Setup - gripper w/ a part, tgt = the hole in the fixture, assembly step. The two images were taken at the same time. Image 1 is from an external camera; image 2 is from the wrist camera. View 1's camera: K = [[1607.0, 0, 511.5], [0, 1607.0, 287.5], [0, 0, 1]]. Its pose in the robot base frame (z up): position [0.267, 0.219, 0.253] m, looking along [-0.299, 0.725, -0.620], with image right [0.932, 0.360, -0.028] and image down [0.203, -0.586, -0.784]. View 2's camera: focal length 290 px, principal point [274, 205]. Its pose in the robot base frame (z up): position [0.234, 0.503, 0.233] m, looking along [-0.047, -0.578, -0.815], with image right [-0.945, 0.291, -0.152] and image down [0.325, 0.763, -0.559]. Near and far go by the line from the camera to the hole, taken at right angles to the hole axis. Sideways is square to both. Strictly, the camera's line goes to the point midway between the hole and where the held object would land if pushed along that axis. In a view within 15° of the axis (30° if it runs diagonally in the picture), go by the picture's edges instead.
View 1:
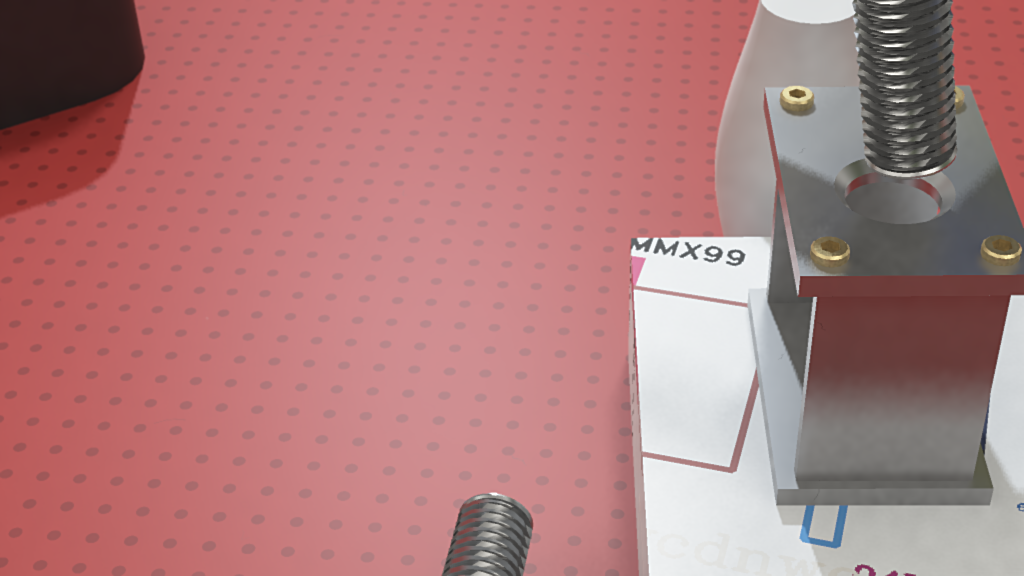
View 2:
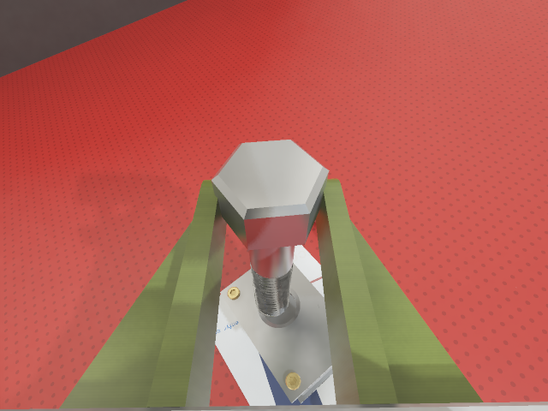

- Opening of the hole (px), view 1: [894, 189]
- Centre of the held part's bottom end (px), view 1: [910, 156]
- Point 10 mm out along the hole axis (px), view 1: [901, 141]
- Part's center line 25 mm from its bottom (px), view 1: [903, 27]
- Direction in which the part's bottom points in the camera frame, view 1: [0.19, 0.80, 0.57]
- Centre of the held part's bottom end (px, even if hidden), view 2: [272, 300]
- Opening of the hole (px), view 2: [278, 305]
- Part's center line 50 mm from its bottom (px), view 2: [271, 246]
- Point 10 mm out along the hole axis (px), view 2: [275, 299]
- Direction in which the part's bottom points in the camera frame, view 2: [0.00, 0.62, 0.79]
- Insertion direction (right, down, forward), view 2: [0.15, 0.56, 0.81]
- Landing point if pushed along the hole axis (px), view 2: [274, 305]
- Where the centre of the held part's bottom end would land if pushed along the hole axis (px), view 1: [905, 193]

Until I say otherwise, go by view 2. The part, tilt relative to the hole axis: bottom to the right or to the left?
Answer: Left

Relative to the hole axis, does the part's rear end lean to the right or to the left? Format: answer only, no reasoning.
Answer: Right

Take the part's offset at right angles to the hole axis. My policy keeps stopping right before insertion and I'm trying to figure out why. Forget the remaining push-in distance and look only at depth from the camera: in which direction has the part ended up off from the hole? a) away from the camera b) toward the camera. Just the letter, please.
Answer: a

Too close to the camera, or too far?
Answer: Too far.

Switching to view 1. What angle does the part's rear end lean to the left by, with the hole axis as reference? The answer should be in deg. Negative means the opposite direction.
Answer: +10

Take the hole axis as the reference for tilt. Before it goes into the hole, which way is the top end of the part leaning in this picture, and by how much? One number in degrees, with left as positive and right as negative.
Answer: 10°
